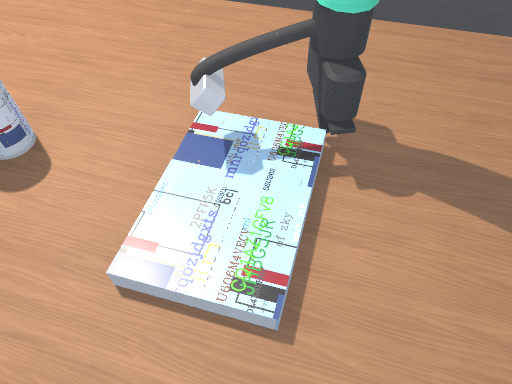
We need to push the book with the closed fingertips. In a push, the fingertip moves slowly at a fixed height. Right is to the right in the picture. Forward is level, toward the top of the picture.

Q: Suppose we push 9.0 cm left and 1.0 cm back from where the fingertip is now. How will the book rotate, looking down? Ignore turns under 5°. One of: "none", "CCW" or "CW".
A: CCW
